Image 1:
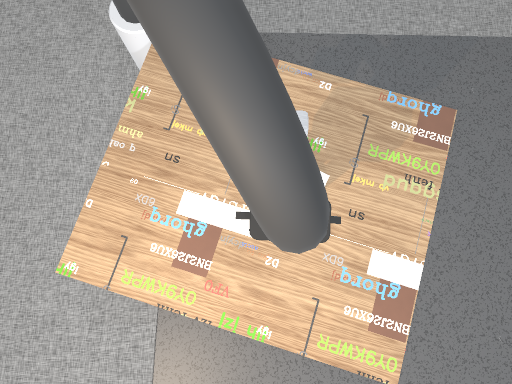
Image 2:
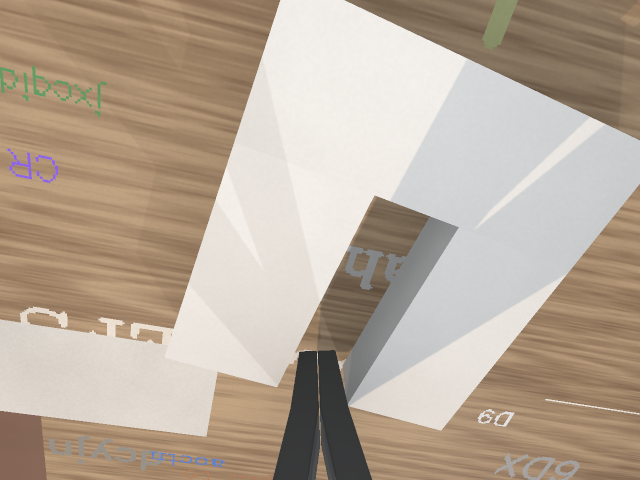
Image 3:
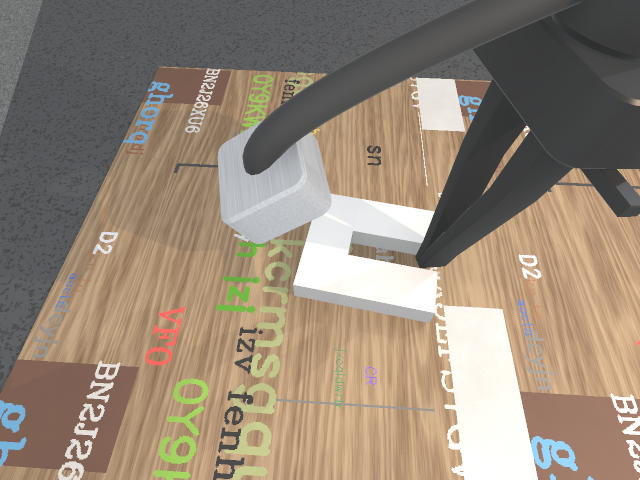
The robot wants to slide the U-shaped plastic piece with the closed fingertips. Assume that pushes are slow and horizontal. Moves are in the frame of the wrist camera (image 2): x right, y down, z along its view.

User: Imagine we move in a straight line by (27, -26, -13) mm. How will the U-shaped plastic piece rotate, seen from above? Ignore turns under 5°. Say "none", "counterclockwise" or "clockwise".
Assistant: counterclockwise
